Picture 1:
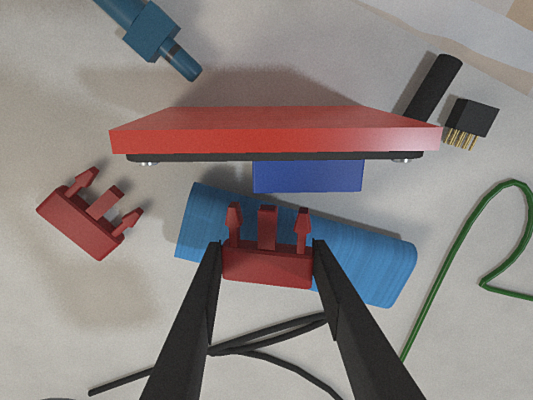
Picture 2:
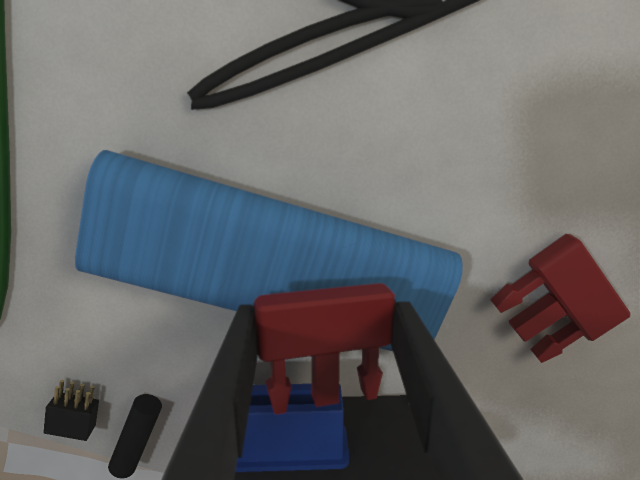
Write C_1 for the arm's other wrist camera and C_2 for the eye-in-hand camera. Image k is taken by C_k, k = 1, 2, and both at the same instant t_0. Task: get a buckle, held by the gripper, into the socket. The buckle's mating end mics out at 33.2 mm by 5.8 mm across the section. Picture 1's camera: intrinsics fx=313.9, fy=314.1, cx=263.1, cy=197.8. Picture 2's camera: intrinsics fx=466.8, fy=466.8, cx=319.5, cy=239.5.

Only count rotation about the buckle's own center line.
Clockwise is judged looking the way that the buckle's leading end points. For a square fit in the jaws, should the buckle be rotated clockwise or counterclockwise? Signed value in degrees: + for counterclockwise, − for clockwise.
-12
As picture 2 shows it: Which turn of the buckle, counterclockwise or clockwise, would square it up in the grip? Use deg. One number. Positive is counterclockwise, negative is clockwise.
-12
